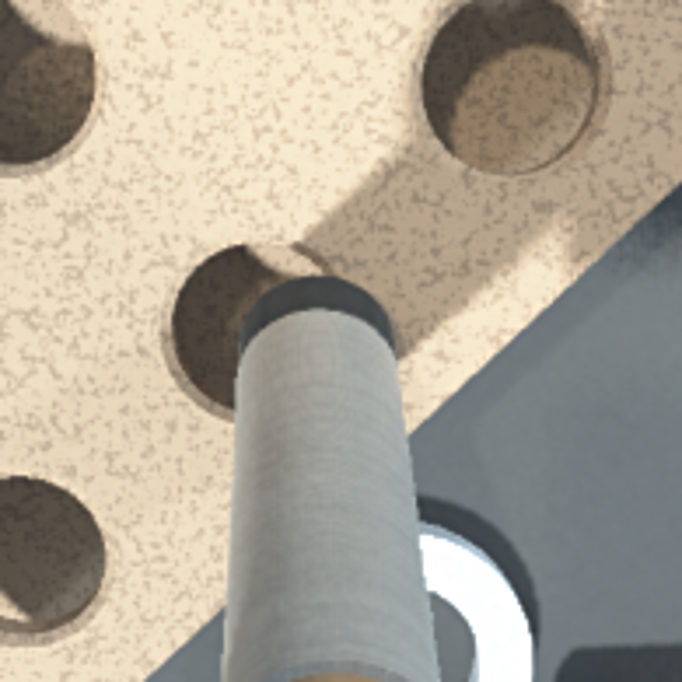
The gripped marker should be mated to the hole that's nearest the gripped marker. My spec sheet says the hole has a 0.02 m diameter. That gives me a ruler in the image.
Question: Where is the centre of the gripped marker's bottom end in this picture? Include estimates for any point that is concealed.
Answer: [316, 342]
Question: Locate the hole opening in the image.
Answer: [257, 331]
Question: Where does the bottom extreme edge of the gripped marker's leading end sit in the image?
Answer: [316, 401]
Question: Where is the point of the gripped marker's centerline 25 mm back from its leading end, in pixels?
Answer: [321, 459]
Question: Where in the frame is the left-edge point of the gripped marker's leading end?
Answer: [248, 342]
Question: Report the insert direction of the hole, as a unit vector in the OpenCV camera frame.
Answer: [-0.03, -0.27, 0.96]
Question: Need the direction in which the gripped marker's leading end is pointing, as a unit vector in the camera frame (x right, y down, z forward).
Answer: [-0.03, -0.55, 0.84]
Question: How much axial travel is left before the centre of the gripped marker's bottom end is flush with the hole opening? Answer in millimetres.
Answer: Hard to tell from nearly end-on: roughly 0 to 5 mm. A side view would settle it.
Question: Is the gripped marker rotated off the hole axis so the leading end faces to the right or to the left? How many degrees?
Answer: 0 deg
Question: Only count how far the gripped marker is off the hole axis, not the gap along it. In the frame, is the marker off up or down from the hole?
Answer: down
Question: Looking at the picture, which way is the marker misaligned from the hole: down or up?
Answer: Down
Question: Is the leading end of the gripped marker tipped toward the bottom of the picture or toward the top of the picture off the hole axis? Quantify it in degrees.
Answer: 17 deg up
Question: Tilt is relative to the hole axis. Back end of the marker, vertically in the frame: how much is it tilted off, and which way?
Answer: 17°, down
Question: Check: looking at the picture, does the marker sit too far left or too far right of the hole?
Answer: Too far right
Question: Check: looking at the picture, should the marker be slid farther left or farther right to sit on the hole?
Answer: Farther left
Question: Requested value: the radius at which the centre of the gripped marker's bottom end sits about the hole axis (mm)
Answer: 7
